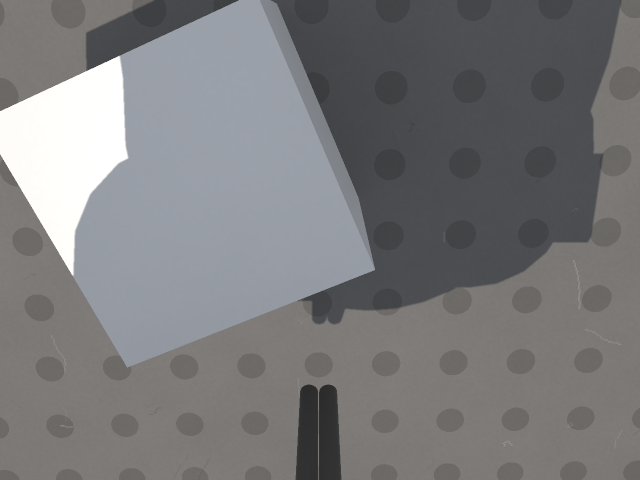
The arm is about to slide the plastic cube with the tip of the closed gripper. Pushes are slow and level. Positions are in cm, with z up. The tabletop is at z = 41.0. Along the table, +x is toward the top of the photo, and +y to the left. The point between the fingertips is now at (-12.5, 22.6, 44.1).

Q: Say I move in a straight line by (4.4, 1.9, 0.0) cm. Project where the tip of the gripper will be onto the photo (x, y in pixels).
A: (202, 179)

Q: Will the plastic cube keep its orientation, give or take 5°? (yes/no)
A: yes

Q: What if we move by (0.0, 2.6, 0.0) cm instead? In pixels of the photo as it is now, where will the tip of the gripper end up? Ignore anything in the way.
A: (183, 406)

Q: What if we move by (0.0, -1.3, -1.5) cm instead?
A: (381, 366)
